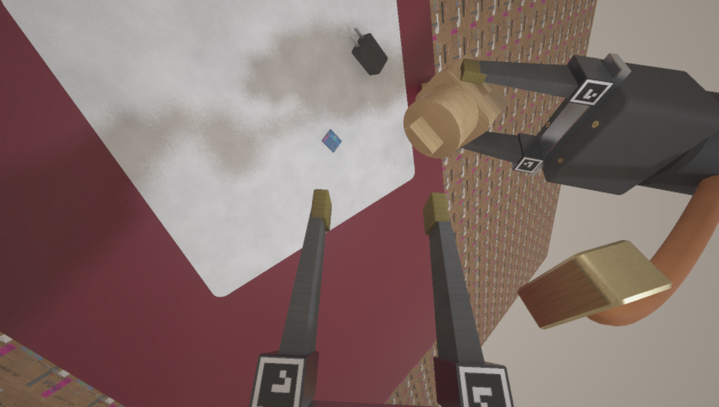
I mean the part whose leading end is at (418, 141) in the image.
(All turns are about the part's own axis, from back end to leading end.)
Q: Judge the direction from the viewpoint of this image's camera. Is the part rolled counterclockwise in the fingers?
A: No
